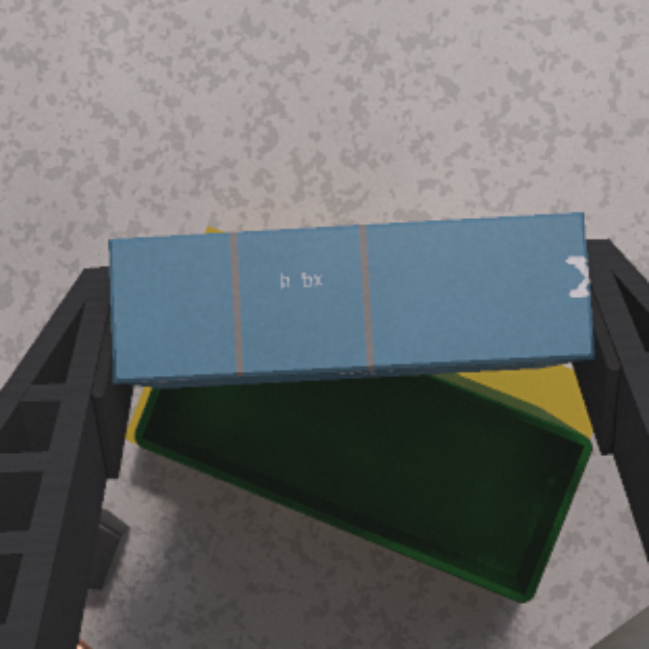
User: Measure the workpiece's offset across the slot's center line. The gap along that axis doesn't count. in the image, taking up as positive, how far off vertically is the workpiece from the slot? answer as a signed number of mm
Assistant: +18.3 mm
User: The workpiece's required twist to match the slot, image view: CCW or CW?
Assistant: CW
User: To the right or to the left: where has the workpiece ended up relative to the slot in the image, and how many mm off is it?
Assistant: To the left, 1.9 mm
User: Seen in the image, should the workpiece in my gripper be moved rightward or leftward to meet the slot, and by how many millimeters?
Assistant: Rightward, 1.9 mm
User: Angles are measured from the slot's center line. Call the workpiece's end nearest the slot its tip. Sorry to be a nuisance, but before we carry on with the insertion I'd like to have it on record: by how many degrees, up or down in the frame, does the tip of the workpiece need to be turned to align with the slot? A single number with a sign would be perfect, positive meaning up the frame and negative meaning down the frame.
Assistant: +5°
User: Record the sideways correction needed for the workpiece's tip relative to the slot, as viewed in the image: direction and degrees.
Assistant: Right, 2°
